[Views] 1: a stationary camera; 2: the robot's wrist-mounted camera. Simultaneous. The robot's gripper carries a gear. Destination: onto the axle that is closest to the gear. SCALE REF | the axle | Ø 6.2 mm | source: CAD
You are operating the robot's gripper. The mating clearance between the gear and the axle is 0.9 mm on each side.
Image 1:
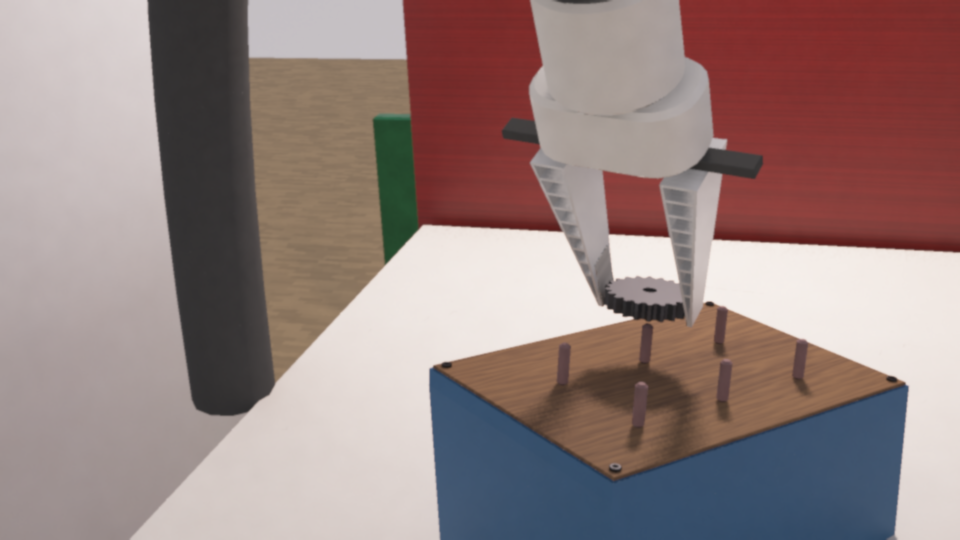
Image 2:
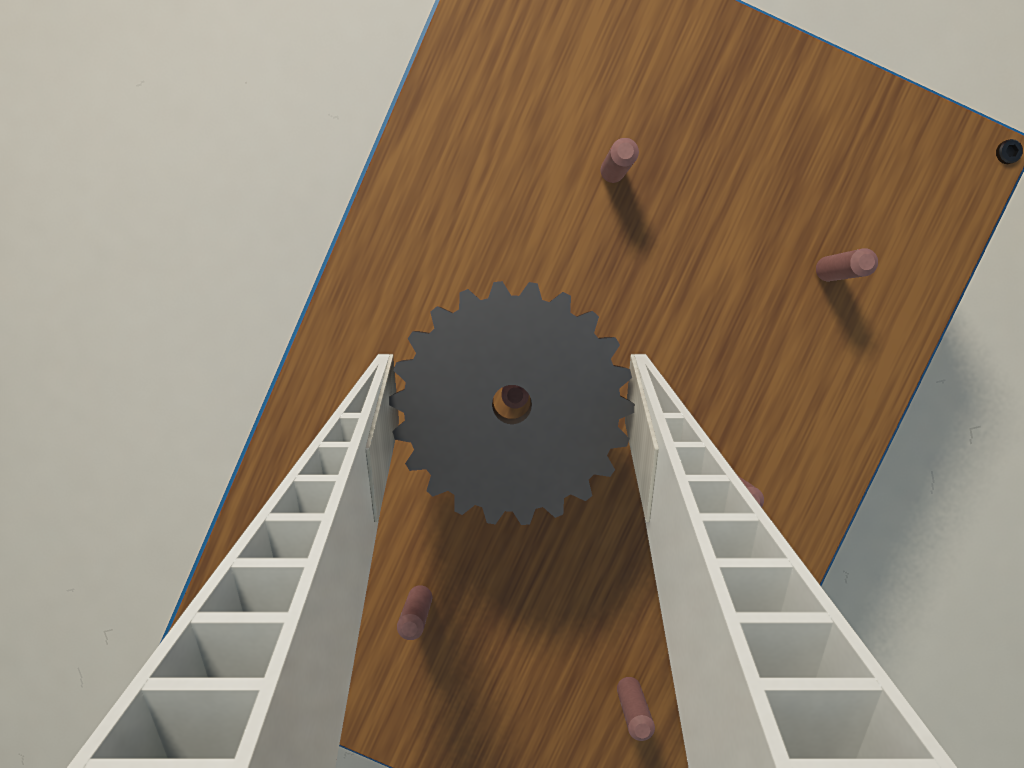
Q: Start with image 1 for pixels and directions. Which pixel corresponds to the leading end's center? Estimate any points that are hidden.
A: (648, 306)
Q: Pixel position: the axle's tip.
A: (647, 324)
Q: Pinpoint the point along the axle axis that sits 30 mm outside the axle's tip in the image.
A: (652, 273)
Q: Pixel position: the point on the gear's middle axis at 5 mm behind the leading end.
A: (649, 297)
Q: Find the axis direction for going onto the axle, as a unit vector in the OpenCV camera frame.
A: [-0.04, 0.95, 0.31]
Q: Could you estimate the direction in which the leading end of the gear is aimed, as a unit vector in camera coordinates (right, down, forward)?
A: [-0.04, 0.95, 0.31]
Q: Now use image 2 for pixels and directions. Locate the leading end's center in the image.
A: (511, 400)
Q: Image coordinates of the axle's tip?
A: (515, 395)
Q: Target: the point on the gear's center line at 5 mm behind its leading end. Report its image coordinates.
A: (511, 402)
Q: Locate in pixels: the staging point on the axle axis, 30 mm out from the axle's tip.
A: (515, 409)
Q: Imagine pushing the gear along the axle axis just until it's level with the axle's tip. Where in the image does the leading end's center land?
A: (511, 395)
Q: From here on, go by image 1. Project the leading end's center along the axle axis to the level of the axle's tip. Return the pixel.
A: (646, 324)
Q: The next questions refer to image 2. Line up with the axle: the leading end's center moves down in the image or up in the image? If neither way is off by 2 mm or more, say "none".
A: none
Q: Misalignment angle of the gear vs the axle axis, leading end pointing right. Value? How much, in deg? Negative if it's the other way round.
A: 0
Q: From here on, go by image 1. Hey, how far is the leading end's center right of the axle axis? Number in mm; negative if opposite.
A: -0.7
